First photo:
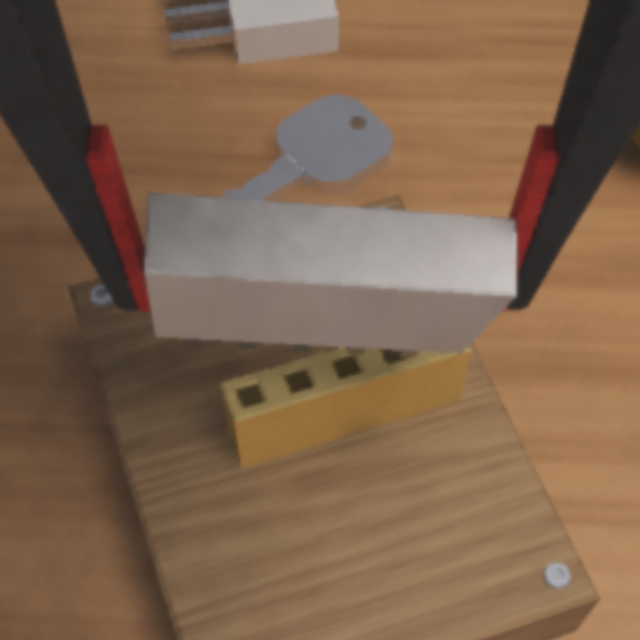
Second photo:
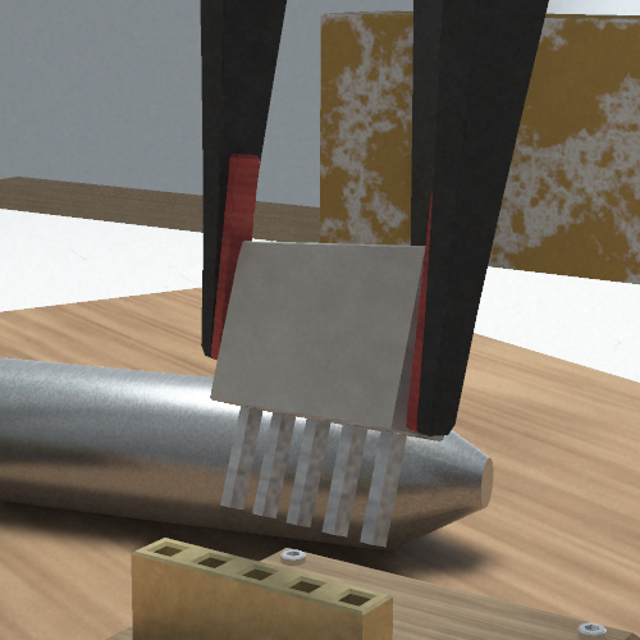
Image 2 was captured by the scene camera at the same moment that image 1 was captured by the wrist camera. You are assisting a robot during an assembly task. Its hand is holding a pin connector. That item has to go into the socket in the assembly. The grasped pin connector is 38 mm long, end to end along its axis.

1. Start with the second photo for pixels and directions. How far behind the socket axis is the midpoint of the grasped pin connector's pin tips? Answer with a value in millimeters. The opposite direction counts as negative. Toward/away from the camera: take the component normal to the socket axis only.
-5
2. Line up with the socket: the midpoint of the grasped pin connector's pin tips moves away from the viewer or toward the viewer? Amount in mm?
5 mm away
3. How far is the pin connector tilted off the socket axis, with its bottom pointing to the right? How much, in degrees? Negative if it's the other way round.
-11
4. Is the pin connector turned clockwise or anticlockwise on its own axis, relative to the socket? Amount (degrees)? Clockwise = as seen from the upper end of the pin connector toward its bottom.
20° clockwise
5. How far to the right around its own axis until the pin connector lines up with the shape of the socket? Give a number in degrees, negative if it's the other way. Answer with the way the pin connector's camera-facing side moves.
20
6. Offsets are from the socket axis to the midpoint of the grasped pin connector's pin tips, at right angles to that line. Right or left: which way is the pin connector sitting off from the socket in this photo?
right
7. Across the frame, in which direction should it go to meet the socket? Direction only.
left
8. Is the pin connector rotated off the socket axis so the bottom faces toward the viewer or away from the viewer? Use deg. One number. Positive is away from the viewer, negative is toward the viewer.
-17
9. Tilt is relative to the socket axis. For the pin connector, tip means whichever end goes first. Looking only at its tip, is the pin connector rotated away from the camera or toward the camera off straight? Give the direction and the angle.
Toward the camera, 17°
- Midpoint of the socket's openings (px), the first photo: (346, 365)
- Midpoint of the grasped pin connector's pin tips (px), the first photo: (301, 343)
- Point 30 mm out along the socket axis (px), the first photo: (352, 231)
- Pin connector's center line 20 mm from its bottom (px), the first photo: (316, 299)
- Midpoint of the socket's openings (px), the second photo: (257, 572)
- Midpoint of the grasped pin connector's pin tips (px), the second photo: (298, 524)
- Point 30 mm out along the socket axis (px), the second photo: (256, 362)
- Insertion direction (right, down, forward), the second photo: [0.00, 0.98, 0.18]
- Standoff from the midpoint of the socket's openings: 8 mm
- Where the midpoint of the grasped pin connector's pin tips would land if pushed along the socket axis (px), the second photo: (298, 584)
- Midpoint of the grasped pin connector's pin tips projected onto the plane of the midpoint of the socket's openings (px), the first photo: (302, 375)
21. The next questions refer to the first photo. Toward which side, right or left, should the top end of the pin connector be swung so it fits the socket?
left
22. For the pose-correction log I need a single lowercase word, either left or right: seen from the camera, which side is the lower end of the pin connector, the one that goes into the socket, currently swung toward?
left
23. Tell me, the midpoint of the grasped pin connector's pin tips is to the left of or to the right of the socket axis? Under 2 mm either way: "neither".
Left
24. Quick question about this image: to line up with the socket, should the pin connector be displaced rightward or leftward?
It should be displaced rightward.
